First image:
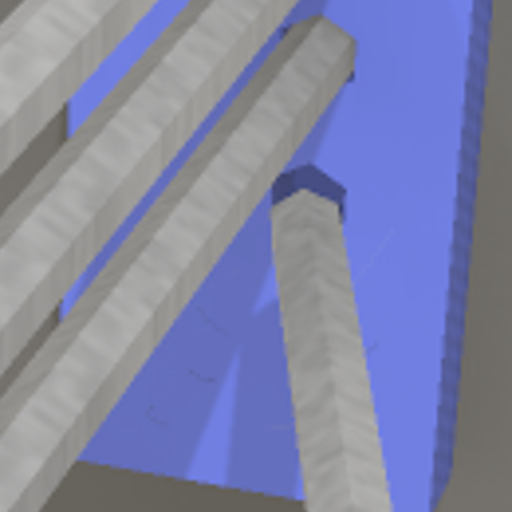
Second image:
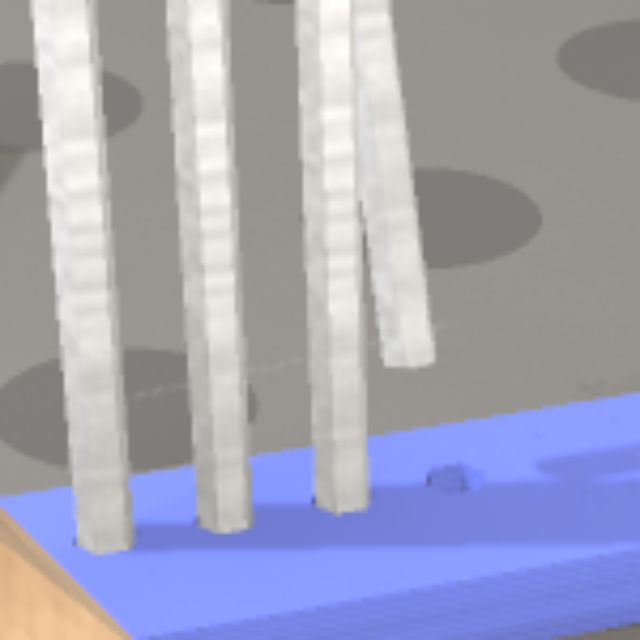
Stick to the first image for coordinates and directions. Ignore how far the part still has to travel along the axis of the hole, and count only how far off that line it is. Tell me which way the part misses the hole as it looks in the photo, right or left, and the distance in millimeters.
Right, 2 millimeters
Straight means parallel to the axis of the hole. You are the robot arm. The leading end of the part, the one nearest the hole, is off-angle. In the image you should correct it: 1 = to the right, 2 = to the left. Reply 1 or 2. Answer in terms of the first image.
1
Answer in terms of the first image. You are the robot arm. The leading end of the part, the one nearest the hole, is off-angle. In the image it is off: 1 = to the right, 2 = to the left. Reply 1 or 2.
2
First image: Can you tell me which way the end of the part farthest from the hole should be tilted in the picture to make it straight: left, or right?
Left
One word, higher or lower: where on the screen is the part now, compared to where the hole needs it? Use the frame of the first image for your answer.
higher
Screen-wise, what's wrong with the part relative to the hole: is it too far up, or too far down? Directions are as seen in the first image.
It's too far up on the screen.
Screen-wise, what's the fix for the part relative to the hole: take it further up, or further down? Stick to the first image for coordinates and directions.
Take it further down on the screen.
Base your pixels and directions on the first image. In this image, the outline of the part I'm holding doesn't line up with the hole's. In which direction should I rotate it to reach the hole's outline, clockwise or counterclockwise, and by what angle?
Clockwise, 6°.
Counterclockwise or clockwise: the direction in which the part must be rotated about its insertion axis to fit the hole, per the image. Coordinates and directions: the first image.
clockwise
